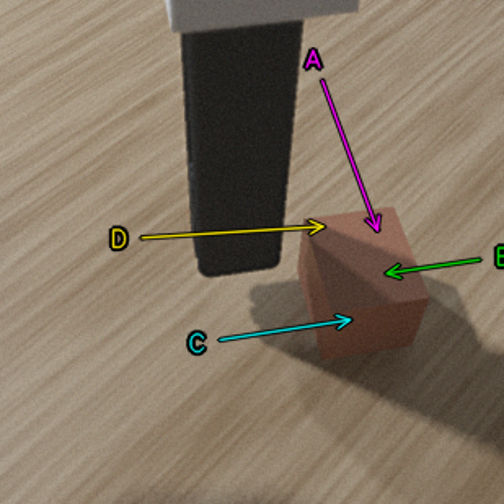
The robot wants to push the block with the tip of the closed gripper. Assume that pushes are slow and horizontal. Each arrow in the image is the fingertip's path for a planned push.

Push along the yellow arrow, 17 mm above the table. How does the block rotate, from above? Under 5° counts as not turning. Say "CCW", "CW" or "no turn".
CW

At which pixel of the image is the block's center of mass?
(358, 282)

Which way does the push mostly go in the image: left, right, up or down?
right

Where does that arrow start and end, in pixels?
From (141, 237) to (322, 226)
